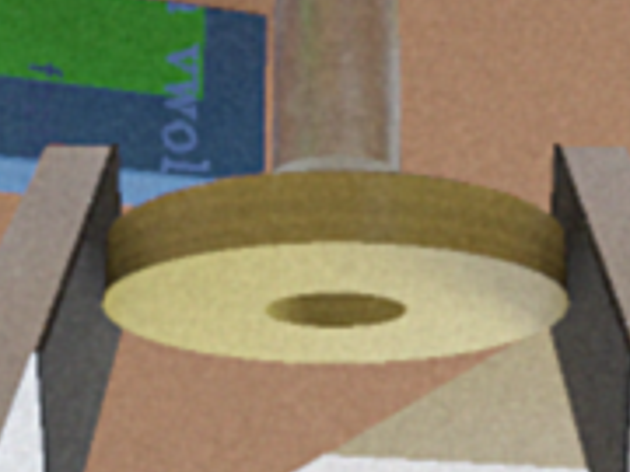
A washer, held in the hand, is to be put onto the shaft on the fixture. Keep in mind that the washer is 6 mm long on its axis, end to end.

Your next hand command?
It's lined up and straight, so slide it straight on.
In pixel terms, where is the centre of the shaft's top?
[336, 178]
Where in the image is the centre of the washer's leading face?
[335, 244]
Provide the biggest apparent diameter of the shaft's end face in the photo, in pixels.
130
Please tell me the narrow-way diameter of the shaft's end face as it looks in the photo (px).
44
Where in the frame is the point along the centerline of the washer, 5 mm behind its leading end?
[336, 297]
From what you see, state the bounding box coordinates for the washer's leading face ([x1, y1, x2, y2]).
[108, 168, 563, 302]
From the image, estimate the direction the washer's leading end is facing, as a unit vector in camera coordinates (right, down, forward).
[0.00, -0.93, 0.36]
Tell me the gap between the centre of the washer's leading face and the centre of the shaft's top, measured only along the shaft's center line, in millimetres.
6.4
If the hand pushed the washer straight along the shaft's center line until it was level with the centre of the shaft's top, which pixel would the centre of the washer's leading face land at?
[335, 178]
